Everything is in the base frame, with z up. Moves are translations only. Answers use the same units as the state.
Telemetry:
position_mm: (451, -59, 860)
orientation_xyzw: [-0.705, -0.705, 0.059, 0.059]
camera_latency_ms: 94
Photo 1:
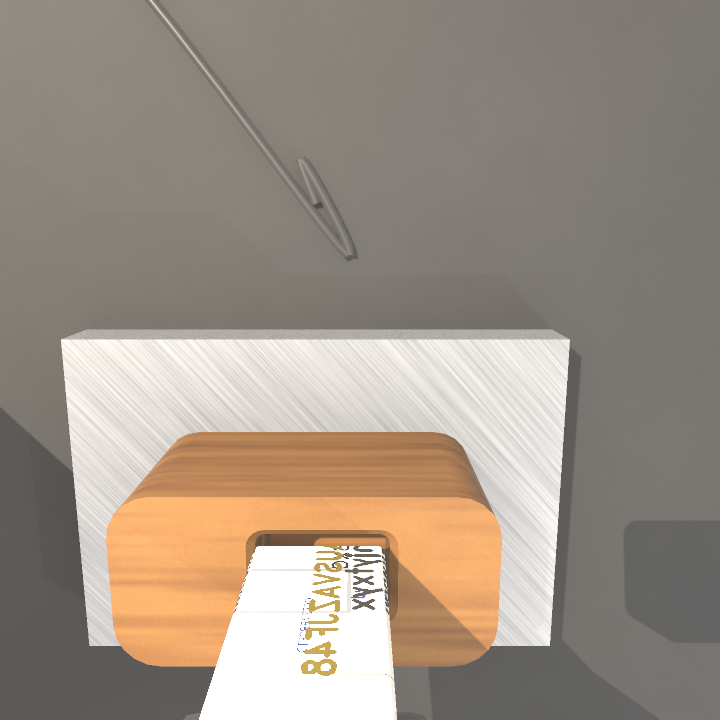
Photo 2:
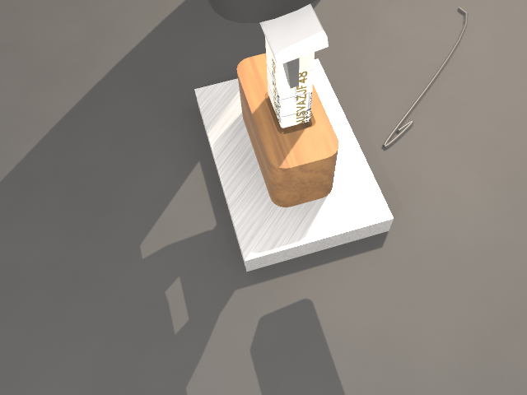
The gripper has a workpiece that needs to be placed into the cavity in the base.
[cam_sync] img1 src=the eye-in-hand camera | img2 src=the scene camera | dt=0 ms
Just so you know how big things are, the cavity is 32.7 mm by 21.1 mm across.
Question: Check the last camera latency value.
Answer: 94 ms
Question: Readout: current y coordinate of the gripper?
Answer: -59
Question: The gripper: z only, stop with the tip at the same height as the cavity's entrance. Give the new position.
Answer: (451, -59, 858)
